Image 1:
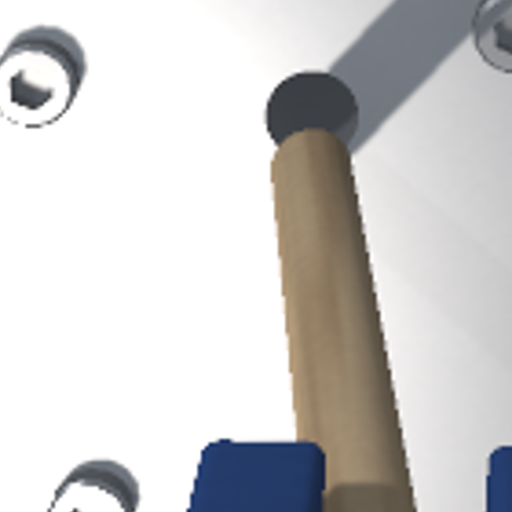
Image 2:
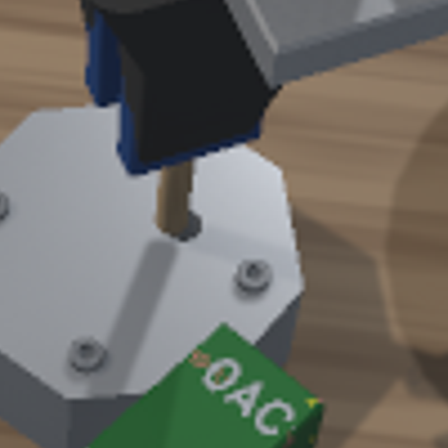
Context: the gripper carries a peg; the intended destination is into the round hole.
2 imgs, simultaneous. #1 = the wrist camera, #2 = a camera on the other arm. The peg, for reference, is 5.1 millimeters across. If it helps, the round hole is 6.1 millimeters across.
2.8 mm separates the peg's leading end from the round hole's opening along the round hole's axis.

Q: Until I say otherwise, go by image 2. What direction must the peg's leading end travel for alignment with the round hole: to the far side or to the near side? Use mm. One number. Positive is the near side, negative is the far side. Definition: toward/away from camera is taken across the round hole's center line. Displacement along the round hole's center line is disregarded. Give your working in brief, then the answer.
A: Image 2: tip at (171, 220), round hole at (183, 225)
Image 1: tip at (310, 166), round hole at (311, 116)
Let g be the gap along the axis, d the offset away from image 2's camera, and s the offset to the right in image 2
s ≈ -1.9 mm
In image 2 it looks 0.5 mm out along the axis: 0.55 g + 0.83 d = 0.5
In image 1 it looks 0.6 mm across the axis (right is positive): -0.96 d + 0.3 s = 0.6
Solving: g = 2.7 mm, d = -1.2 mm
Answer: -1.2

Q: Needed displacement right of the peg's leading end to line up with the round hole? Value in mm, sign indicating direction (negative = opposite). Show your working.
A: Tip at (171, 220), round hole at (183, 225)
Gap along the axis ≈ 2.8 mm
Pushed straight in, it lands at (170, 230)
Its miss has a component of 12.2 px left
Scale that way ≈ 6.38 px/mm
Offset = 12.2 / 6.38 = 1.9 mm
Answer: 1.9

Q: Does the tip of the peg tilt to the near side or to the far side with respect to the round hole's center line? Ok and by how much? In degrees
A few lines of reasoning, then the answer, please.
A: If it were straight, the peg would be seen about 34° from end-on
It's seen about 25° from end-on
Its back end leans 34 - 25 = 9° to the near side, so its tip points to the far side
Answer: 9° to the far side

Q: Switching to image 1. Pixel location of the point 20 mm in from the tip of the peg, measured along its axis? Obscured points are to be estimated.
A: (335, 342)

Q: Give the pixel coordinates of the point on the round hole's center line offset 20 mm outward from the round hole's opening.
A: (283, 255)

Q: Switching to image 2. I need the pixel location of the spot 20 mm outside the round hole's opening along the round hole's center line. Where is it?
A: (191, 150)

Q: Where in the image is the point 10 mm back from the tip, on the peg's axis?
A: (174, 193)

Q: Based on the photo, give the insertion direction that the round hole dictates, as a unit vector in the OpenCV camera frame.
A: [0.05, 0.45, 0.89]

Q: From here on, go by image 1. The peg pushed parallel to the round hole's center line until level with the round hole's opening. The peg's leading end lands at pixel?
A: (314, 149)

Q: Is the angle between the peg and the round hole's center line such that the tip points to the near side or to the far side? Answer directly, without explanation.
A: Near side

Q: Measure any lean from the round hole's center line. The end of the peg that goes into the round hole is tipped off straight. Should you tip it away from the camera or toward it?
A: away
